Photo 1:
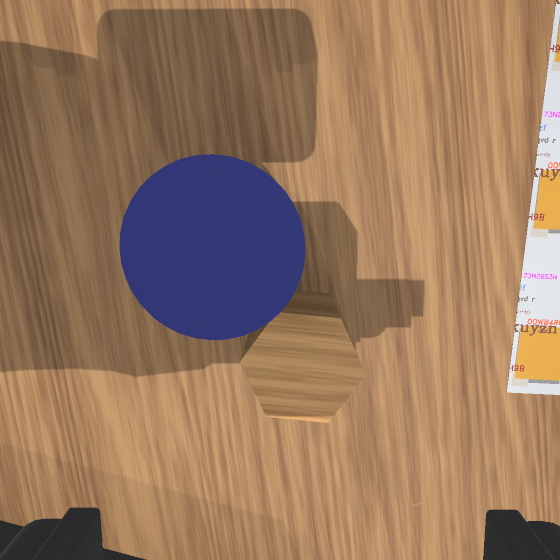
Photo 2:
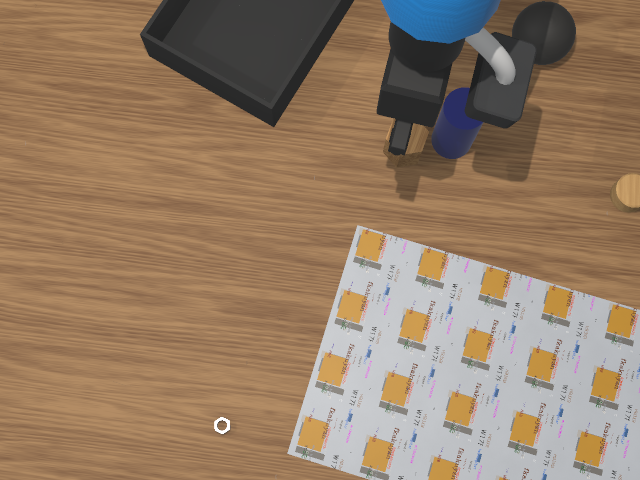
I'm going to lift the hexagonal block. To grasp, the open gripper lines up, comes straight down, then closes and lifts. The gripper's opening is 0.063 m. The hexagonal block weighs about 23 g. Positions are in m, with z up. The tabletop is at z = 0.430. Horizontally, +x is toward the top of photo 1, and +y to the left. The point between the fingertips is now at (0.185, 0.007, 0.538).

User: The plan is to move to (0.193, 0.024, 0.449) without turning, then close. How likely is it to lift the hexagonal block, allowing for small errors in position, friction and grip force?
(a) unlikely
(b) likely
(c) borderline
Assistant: a

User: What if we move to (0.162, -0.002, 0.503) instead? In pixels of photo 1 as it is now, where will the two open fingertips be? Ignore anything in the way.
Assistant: (197, 532) and (456, 534)

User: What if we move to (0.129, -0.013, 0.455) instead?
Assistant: (257, 525) and (436, 526)

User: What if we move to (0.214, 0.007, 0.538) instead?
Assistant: (93, 381) and (495, 381)

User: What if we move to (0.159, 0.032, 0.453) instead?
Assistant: (126, 441) and (306, 441)
